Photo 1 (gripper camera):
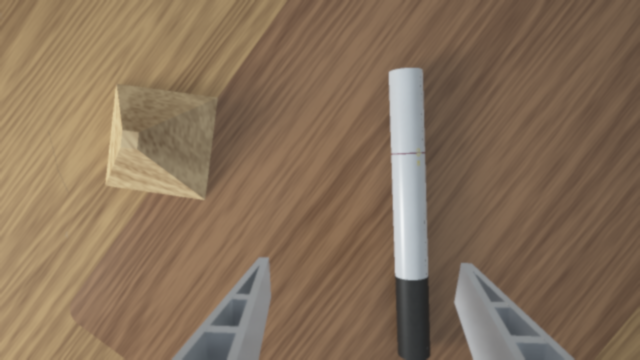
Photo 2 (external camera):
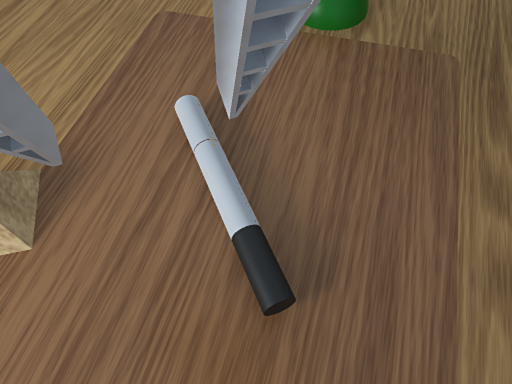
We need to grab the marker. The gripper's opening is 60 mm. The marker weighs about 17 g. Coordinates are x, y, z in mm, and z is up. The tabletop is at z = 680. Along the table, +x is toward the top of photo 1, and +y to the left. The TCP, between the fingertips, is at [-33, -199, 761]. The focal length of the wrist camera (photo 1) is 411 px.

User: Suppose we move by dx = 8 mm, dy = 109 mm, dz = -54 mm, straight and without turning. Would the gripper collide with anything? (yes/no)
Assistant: no

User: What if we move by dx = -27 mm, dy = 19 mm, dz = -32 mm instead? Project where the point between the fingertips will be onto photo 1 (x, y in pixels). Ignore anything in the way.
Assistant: [309, 321]

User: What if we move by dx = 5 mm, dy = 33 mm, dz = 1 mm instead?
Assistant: [259, 264]

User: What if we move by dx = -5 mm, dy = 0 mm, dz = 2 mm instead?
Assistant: [363, 298]
